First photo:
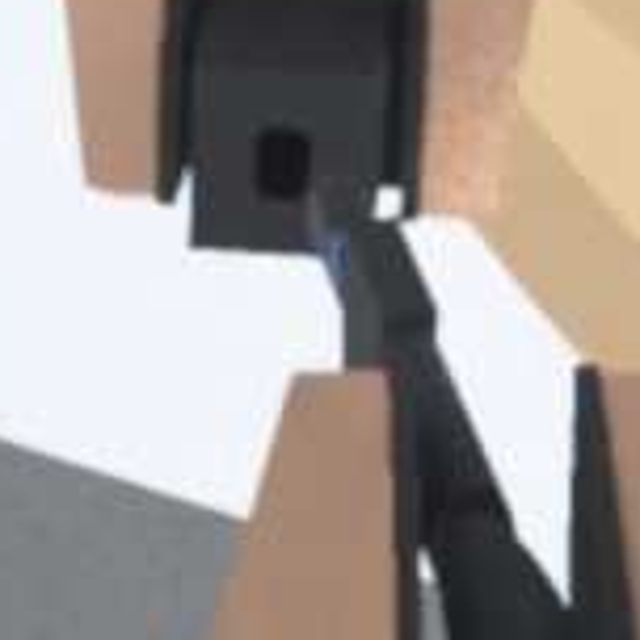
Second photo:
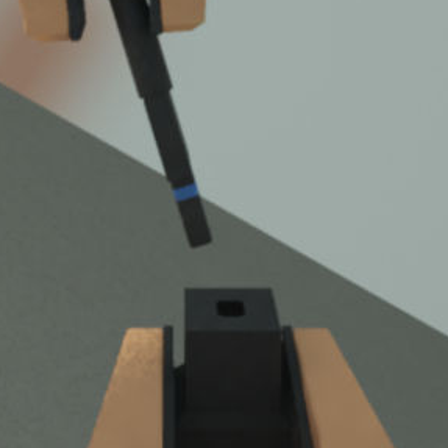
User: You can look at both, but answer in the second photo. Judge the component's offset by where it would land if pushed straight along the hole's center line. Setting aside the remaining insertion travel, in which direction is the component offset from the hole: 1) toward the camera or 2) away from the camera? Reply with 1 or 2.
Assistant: 1

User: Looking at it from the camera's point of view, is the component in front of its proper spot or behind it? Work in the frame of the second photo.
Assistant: front

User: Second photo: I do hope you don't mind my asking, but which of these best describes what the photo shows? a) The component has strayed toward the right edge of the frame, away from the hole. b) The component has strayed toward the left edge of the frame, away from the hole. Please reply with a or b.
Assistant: b

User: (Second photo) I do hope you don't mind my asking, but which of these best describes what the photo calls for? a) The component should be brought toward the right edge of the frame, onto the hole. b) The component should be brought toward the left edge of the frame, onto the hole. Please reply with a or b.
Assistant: a

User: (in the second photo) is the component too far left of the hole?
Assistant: yes

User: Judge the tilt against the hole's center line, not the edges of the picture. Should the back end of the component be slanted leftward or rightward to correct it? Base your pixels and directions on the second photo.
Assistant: It should be slanted rightward.

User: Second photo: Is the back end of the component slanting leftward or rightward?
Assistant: It slants leftward.

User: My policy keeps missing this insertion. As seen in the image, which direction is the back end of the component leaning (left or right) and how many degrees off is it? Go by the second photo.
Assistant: Left, 16.5 degrees
